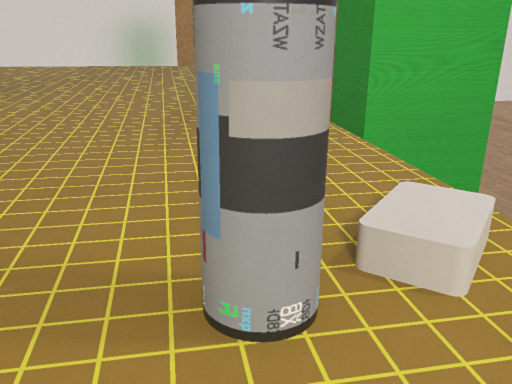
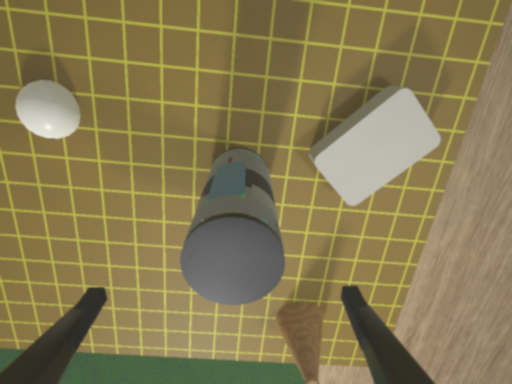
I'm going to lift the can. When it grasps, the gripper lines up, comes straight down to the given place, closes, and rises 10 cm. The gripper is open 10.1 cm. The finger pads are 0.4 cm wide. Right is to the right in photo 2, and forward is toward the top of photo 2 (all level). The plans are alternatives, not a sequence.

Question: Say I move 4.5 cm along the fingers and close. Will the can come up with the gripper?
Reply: Yes

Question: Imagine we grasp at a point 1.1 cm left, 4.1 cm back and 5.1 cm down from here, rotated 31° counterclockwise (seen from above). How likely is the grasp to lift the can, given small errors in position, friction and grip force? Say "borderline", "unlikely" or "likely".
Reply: unlikely

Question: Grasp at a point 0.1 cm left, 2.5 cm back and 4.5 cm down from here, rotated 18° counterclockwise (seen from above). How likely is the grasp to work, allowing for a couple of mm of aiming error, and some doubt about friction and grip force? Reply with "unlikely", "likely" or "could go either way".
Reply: unlikely

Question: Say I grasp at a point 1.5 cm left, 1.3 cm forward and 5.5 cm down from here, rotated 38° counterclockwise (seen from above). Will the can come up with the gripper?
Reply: No

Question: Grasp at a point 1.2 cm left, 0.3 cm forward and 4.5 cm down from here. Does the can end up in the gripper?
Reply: Yes.

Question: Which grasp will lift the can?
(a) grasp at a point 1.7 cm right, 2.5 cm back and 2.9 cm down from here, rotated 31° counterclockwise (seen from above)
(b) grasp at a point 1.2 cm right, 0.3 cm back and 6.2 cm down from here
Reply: (b)

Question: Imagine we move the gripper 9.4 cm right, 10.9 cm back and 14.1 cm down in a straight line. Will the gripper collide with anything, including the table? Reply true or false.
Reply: false
